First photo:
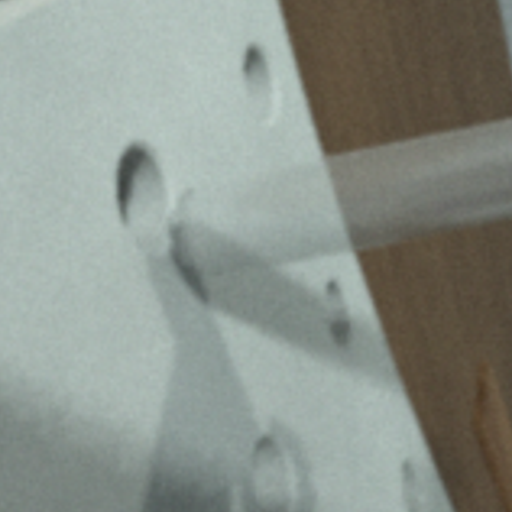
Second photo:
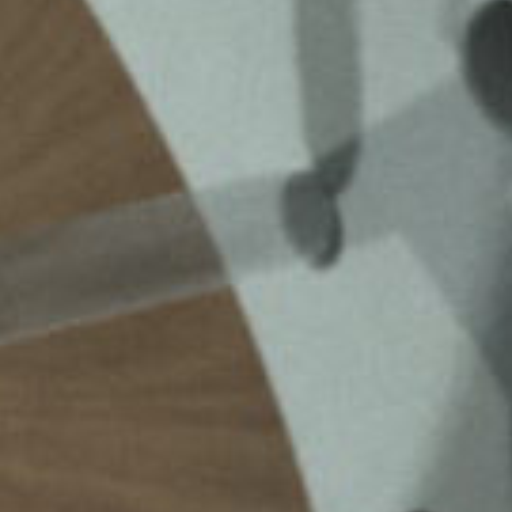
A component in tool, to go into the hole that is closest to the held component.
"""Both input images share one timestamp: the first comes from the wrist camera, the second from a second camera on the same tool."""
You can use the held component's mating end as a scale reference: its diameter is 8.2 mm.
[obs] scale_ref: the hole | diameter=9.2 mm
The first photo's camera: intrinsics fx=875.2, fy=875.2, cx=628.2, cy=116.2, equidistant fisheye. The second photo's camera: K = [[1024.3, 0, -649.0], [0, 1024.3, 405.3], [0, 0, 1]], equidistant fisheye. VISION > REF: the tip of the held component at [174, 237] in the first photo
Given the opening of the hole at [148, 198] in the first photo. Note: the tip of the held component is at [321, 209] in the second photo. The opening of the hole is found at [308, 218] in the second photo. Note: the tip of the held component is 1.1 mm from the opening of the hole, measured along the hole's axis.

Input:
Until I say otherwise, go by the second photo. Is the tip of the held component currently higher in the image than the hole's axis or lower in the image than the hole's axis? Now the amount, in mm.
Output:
0.3 mm higher

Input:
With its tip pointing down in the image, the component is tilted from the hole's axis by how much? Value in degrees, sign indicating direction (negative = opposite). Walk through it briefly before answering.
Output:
Tip at [321, 209]
30 mm back along its center line: [48, 277]
If it were straight, that would be at [61, 325]
The difference has a component of 48.6 px up in the image
At about 12.63 px/mm, that's 48.6 / 12.63 = 3.8 mm
Its back end leans asin(3.8 / 30) = 7° that way, so its tip points down in the image
So: 7

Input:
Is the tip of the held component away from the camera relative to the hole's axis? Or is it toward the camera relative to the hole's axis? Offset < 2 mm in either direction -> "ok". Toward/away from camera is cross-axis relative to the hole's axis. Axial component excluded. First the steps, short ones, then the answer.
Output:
The second photo: tip at [321, 209], hole at [308, 218]
The first photo: tip at [174, 237], hole at [148, 198]
Let g be the gap along the axis, d the offset away from the second photo's camera, and s the offset downward in the second photo
s ≈ -0.3 mm
In the second photo it looks -1.5 mm out along the axis: 0.8 g + 0.59 d = -1.5
In the first photo it looks 3.8 mm across the axis (down is positive): -0.97 d + 0.24 s = 3.8
Solving: g = 1.1 mm, d = -4.0 mm
So: Toward

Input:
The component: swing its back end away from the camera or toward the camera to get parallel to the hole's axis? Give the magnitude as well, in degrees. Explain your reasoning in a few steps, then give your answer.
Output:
If it were straight, the component would be seen about 53° from end-on
It's seen about 52° from end-on
Its back end leans 53 - 52 = 1° toward the camera, so its tip points away from the camera
So: 1 degree away
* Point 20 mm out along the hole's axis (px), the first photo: [354, 158]
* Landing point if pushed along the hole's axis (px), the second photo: [329, 205]
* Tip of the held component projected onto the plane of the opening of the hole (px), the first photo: [163, 239]
